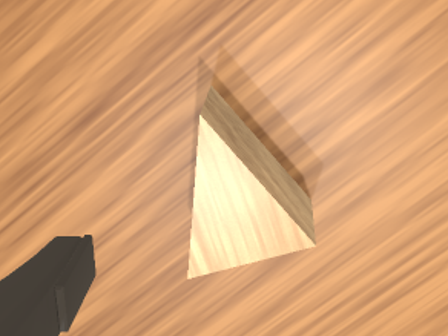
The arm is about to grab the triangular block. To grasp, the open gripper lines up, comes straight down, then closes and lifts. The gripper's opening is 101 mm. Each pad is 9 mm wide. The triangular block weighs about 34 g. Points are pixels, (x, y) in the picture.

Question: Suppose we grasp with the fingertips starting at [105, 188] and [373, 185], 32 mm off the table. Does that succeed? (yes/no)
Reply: yes
